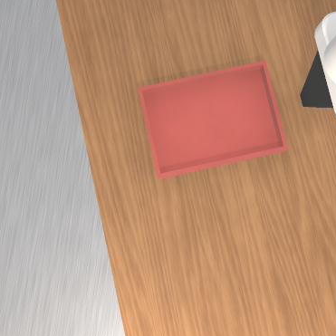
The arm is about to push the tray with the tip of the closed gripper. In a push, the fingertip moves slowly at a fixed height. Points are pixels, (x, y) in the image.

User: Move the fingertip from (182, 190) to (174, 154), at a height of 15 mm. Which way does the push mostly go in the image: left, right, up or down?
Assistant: up

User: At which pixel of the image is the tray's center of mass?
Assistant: (211, 120)

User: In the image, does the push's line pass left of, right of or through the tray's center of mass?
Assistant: Left of it

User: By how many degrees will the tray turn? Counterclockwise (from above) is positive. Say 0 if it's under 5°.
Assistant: -14
